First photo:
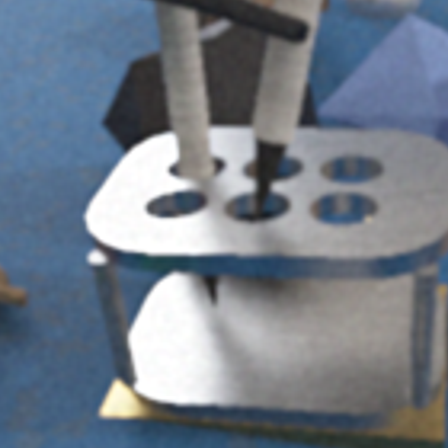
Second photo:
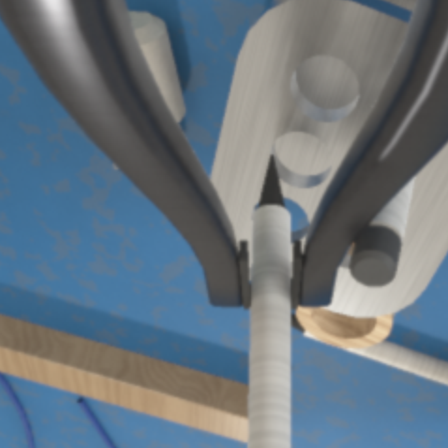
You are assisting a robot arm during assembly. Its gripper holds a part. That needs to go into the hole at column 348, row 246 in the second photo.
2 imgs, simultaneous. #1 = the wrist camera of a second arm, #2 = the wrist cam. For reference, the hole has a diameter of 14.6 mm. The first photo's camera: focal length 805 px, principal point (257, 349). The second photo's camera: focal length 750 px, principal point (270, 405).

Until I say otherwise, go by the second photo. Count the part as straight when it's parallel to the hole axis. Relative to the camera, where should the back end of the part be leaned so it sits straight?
Toward the camera
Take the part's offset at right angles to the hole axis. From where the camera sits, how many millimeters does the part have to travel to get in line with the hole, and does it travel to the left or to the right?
24.2 mm, to the right
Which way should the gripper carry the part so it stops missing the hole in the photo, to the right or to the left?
It should carry it to the right.
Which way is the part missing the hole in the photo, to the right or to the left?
It's missing it to the left.
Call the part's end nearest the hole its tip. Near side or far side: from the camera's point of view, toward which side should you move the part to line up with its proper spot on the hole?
Far side
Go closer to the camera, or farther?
Farther.
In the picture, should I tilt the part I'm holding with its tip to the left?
No
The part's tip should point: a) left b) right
b
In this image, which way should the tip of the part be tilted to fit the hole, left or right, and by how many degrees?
Right, 15.3 degrees
